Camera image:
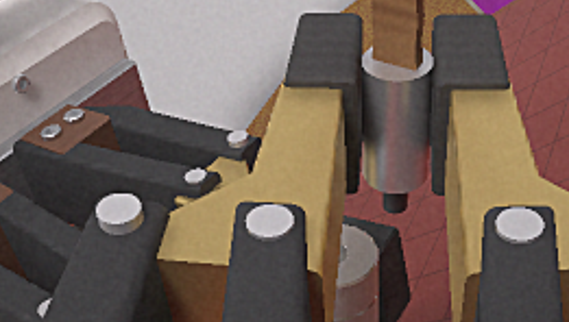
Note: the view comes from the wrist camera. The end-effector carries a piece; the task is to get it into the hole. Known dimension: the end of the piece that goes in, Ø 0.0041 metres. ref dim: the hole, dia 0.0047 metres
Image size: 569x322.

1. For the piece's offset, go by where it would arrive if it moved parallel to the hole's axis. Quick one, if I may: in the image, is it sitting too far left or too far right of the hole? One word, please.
right
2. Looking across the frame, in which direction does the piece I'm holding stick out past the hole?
To the right.
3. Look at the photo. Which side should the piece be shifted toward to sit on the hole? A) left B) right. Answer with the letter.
A
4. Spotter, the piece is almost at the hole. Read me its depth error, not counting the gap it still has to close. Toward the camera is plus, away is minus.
-3.9 mm
